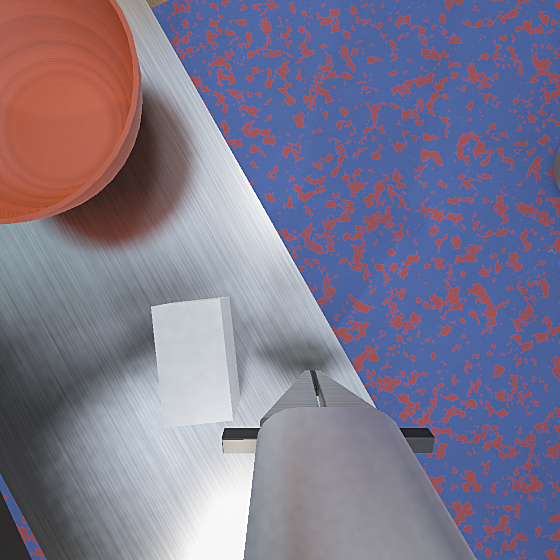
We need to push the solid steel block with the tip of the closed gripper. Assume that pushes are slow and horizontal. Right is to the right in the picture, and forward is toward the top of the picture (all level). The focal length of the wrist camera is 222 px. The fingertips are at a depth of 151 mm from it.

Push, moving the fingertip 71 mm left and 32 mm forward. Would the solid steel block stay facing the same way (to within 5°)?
No

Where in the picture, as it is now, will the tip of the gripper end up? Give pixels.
[208, 326]

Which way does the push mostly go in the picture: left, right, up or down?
left
